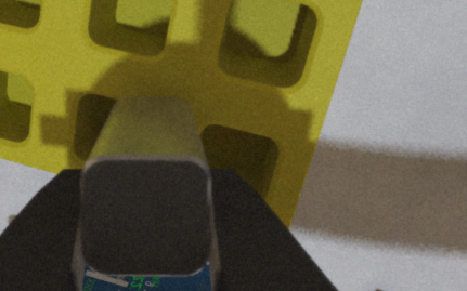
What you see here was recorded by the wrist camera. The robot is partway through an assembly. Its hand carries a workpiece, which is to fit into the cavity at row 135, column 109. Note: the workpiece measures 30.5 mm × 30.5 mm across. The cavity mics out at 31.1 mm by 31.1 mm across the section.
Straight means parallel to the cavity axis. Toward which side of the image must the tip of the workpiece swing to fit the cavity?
Right
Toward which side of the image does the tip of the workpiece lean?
Left
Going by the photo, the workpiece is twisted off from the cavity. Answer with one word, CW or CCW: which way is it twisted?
CCW
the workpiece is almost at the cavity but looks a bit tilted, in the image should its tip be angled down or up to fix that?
its tip should be angled up.
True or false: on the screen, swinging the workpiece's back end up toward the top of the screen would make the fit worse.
True
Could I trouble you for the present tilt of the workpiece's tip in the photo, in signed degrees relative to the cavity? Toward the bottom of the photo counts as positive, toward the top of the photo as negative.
+8°
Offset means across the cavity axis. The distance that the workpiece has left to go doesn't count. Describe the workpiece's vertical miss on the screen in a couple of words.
Too far up
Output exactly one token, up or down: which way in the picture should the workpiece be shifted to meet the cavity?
down
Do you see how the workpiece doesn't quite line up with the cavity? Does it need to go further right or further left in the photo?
It needs to go further left.
